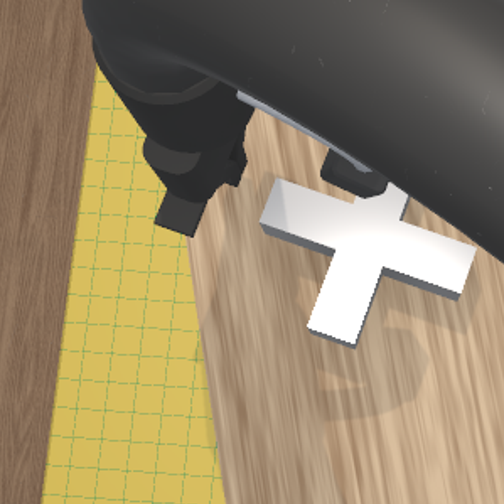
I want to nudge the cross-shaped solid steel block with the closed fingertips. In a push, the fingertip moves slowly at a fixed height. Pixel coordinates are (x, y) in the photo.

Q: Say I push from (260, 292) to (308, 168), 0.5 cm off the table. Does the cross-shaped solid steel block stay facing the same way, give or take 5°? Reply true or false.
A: false
